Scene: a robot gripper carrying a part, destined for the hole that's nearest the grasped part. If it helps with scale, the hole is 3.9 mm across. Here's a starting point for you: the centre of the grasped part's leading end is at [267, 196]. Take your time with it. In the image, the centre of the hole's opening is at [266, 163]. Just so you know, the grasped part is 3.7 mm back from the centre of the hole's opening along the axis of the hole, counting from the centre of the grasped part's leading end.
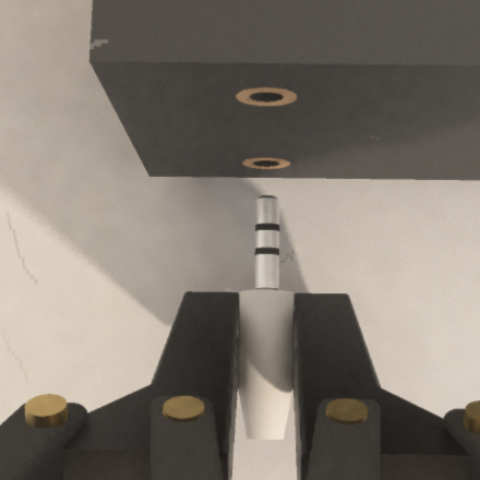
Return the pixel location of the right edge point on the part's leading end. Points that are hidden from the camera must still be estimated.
[276, 196]

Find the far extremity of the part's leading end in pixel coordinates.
[267, 198]

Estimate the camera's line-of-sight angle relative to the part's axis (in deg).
79

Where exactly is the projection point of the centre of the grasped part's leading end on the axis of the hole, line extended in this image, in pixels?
[265, 189]

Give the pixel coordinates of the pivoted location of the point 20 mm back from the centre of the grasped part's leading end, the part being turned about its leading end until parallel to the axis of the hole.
[266, 334]

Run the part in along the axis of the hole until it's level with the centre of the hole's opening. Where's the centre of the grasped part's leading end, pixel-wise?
[268, 172]

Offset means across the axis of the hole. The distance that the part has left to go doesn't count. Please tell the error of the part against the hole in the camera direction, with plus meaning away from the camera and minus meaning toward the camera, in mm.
+5.6 mm

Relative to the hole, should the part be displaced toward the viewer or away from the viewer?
Toward the viewer

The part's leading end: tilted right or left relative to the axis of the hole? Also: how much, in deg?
0°

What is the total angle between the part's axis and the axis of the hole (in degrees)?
0
